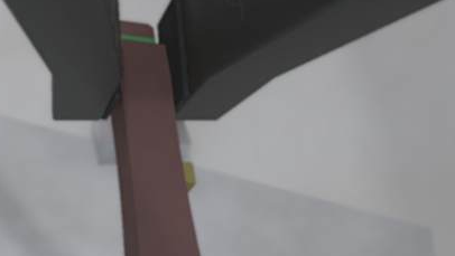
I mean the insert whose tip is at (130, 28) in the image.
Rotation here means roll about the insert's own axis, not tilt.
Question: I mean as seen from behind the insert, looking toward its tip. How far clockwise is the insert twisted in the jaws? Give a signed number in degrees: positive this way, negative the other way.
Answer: 9
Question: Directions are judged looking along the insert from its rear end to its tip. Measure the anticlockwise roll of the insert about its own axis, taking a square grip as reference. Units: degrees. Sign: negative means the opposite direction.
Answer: -9
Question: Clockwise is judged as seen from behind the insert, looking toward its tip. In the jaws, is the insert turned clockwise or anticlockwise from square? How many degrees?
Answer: clockwise, 9°
